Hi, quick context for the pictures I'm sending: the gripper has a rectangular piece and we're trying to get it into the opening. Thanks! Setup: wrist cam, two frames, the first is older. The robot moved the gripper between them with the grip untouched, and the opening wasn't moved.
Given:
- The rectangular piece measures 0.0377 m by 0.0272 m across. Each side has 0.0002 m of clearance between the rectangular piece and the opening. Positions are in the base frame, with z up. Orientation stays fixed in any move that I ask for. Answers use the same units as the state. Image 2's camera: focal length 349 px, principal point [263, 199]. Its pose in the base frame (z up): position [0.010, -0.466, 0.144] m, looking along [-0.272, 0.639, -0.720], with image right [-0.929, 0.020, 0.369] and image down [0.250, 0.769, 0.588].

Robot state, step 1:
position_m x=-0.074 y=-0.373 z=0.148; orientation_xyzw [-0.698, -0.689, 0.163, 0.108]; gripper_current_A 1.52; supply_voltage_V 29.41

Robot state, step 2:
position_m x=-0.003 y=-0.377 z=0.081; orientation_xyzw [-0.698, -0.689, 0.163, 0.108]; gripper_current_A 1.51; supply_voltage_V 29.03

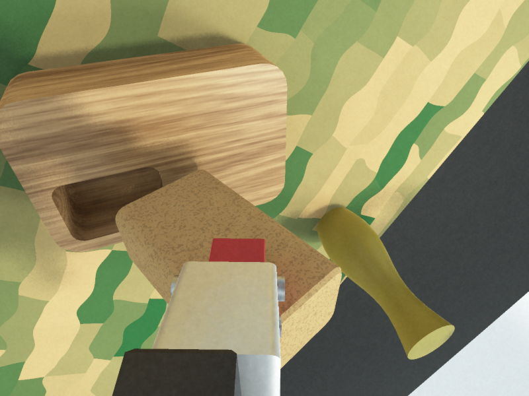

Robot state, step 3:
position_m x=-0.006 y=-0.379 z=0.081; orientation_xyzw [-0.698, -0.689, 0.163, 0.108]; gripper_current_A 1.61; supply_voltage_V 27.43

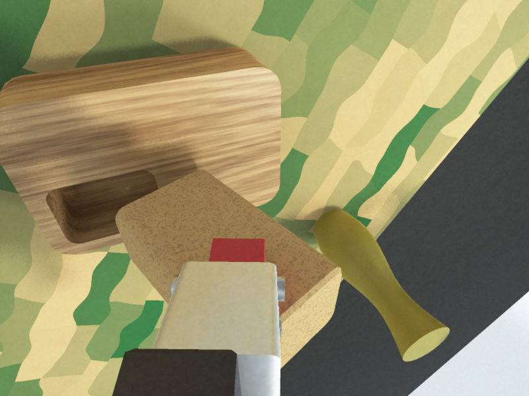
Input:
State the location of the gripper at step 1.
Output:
x=-0.074 y=-0.373 z=0.148
